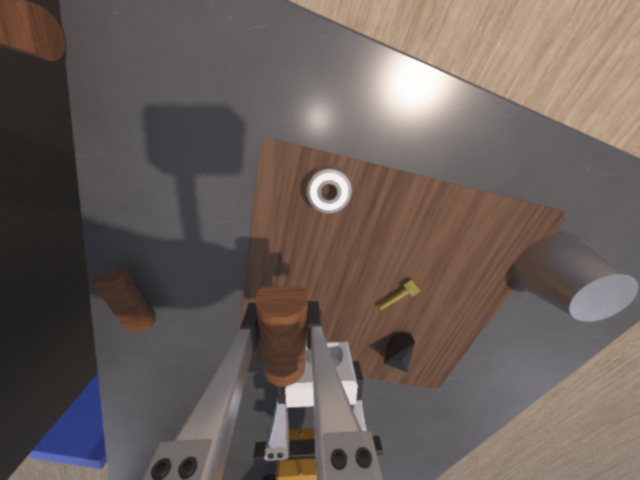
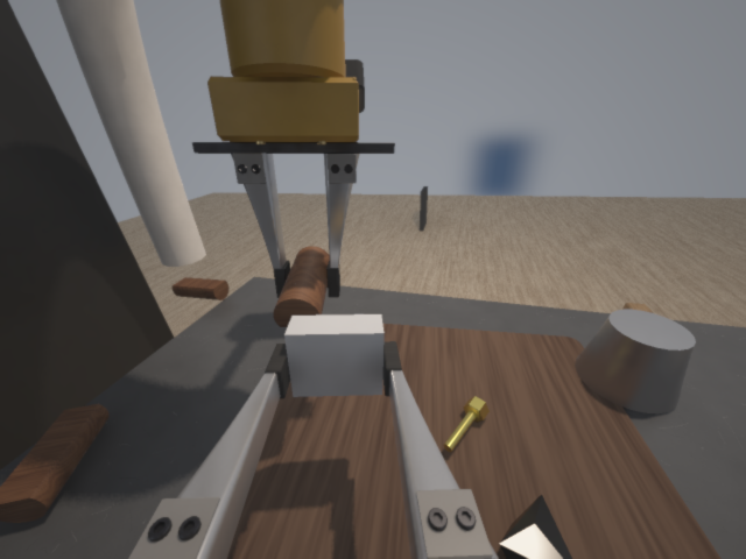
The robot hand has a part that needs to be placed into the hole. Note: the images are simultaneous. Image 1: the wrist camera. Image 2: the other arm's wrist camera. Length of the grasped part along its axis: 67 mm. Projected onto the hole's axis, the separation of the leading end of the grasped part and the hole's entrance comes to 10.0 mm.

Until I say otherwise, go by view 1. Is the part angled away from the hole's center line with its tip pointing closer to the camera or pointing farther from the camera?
farther
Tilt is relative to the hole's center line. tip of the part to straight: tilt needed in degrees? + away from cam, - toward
-11°
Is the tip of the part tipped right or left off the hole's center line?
left
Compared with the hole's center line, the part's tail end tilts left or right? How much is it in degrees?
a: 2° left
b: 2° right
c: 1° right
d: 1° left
b
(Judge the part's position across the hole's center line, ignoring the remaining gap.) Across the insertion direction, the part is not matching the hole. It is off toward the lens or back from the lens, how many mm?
Toward the lens, 20 mm.
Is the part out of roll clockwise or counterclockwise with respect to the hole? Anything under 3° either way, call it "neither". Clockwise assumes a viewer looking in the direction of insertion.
neither
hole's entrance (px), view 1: [324, 352]
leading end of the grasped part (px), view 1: [284, 365]
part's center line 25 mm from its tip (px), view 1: [283, 343]
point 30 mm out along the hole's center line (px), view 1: [324, 322]
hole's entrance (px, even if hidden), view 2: [345, 353]
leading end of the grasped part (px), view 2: [297, 317]
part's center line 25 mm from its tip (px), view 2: [304, 293]
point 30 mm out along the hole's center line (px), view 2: [347, 326]
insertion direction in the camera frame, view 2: [0.03, 0.41, -0.91]
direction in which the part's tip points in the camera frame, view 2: [0.00, 0.57, -0.82]
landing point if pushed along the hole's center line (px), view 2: [293, 326]
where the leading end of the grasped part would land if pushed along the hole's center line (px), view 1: [285, 375]
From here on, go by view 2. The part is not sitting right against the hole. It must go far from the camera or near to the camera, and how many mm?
Far from the camera, by 13 mm.
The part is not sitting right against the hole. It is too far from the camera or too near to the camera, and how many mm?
Too near to the camera, by 13 mm.
